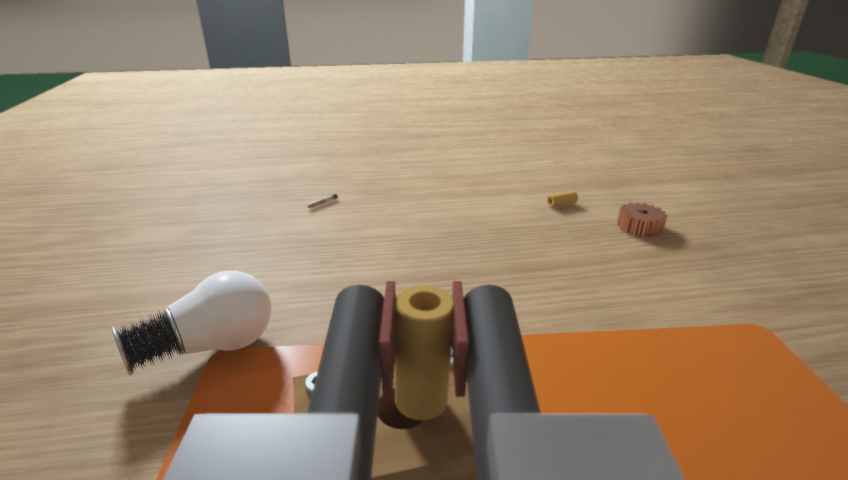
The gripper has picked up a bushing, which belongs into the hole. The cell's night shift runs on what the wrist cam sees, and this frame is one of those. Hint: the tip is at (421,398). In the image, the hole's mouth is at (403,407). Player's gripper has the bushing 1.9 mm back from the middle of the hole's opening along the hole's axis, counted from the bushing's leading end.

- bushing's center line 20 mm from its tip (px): (424,319)
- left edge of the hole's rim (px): (376,407)
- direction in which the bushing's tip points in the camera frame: [-0.03, 0.87, 0.50]
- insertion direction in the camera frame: [0.00, 0.87, 0.50]
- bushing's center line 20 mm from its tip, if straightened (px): (421,319)
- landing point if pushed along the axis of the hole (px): (421,405)

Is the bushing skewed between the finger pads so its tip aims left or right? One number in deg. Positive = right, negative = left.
-1.7

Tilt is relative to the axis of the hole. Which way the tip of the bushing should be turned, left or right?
It should be turned to the right.

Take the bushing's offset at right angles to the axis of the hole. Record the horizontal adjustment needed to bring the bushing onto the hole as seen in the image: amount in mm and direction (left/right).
3.6 mm left

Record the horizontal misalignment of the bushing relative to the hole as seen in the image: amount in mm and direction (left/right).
3.6 mm right
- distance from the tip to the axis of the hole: 3.6 mm
